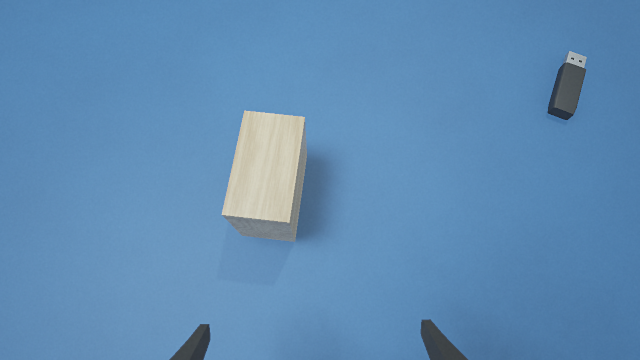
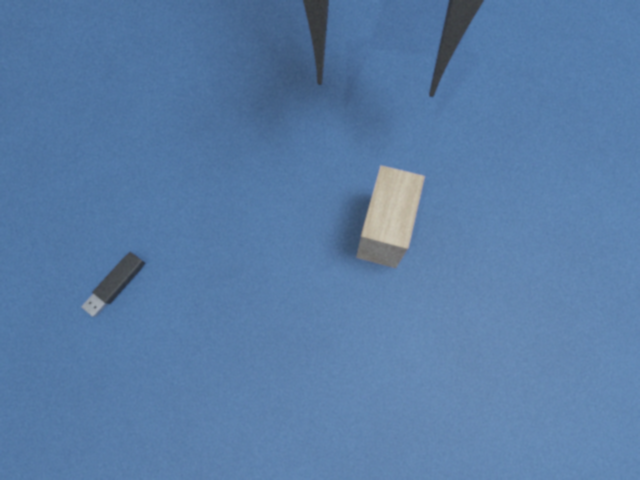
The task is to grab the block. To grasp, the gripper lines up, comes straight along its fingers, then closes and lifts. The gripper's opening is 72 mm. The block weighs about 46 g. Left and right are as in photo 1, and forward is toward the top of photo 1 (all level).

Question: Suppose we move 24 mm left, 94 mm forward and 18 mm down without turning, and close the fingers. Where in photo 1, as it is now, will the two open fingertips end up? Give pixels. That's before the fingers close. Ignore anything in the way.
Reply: (190, 116) and (341, 114)

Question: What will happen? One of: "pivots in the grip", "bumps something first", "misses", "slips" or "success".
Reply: misses

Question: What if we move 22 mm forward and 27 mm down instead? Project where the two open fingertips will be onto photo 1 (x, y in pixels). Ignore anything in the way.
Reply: (232, 272) and (398, 269)

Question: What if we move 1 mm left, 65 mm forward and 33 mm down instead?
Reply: (240, 183) and (386, 181)

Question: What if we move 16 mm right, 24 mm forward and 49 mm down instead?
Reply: (276, 272) and (421, 270)
